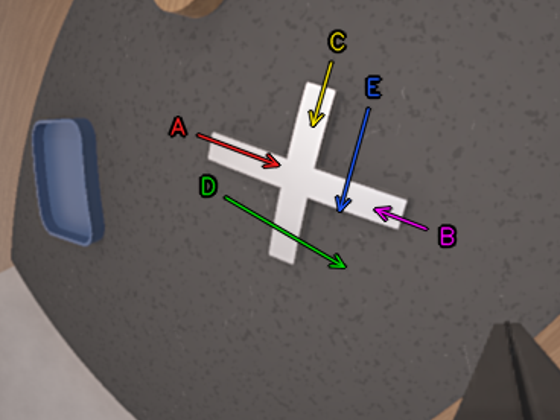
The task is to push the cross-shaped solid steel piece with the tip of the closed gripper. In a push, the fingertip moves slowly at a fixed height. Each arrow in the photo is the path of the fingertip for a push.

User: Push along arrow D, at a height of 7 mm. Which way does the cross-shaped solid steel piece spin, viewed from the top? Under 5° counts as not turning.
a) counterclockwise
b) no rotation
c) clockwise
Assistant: a
